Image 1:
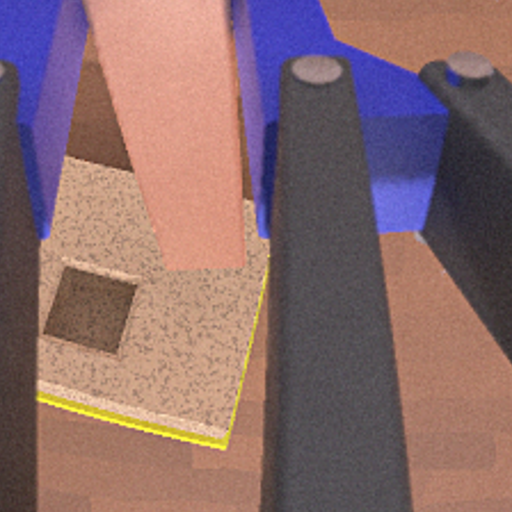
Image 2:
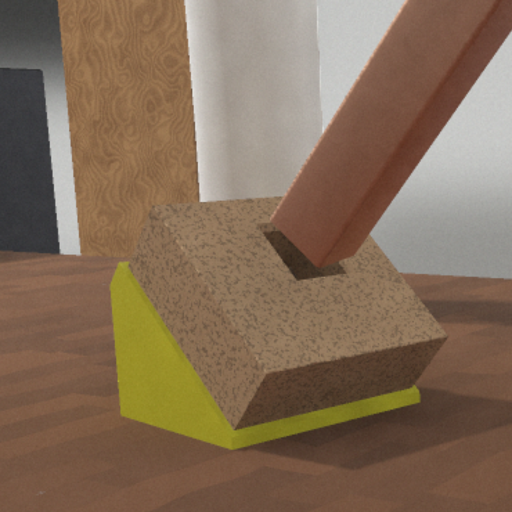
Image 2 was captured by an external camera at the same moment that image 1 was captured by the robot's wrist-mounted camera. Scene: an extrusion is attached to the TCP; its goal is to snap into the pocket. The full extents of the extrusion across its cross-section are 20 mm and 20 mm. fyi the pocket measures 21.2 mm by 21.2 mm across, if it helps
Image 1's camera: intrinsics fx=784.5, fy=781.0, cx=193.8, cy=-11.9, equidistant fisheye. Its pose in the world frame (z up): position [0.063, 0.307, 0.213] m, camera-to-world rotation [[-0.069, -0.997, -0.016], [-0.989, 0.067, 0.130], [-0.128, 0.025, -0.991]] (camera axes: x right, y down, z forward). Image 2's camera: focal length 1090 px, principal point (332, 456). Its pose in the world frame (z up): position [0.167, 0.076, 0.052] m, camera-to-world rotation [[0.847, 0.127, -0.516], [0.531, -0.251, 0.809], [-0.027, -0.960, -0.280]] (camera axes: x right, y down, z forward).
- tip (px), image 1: (204, 232)
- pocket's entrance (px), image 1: (89, 307)
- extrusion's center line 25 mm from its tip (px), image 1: (197, 190)
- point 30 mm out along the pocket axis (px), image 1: (78, 276)
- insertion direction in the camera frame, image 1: [-0.04, 0.62, 0.78]
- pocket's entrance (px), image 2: (307, 248)
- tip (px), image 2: (312, 237)
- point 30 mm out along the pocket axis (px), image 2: (347, 174)
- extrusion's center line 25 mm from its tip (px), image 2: (359, 166)
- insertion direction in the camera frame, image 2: [-0.42, 0.60, 0.68]
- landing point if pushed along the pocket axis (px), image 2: (275, 304)
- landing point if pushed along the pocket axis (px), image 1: (199, 264)
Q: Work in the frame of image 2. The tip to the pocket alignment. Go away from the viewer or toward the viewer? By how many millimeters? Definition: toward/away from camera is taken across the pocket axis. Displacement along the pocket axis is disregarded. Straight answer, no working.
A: 33 mm away
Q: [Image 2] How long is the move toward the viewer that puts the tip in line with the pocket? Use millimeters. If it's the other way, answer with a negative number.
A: -33
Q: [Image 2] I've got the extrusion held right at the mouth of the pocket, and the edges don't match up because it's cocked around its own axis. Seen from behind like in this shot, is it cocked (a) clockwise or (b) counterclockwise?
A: b
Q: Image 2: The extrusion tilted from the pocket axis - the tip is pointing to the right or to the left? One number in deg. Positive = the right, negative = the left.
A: -4
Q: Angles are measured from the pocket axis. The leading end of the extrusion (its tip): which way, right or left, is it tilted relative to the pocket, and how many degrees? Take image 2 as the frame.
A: Left, 4°
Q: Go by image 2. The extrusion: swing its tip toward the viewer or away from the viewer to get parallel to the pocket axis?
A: away
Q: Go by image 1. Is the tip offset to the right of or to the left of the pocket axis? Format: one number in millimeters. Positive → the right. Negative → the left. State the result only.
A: 31
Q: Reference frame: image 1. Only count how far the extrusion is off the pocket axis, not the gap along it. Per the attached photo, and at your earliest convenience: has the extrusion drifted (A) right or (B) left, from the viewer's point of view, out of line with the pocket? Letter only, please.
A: A
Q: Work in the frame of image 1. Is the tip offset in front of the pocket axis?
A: no
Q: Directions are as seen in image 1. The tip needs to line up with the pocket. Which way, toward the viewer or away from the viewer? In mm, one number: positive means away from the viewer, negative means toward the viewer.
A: -11
